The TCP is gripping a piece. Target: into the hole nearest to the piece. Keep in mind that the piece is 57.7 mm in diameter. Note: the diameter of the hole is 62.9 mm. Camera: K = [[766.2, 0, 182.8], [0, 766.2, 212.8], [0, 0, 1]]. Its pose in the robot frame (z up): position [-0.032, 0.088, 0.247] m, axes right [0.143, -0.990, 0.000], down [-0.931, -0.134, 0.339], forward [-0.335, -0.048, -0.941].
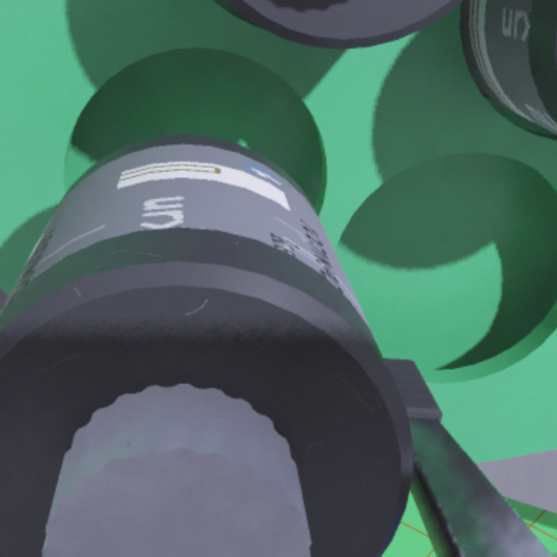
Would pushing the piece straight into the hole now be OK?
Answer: Not yet. Shift the piece 2.7 mm right and 8.9 mm to the near side. Then slide it straight in.

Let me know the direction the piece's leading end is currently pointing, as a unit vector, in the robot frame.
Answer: [-0.01, -0.01, -1.00]

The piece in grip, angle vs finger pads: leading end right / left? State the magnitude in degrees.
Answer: right, 1 degree

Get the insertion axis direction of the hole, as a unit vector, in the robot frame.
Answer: [0.00, 0.00, -1.00]
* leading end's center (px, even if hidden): (185, 271)
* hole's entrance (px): (195, 181)
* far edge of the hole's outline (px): (198, 299)
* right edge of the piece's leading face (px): (317, 268)
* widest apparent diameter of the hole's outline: 263 px
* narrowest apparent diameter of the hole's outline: 250 px
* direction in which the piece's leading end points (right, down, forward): [0.01, -0.33, 0.94]
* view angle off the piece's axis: 24 degrees
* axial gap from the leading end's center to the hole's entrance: 32.6 mm
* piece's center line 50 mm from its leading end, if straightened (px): (186, 416)
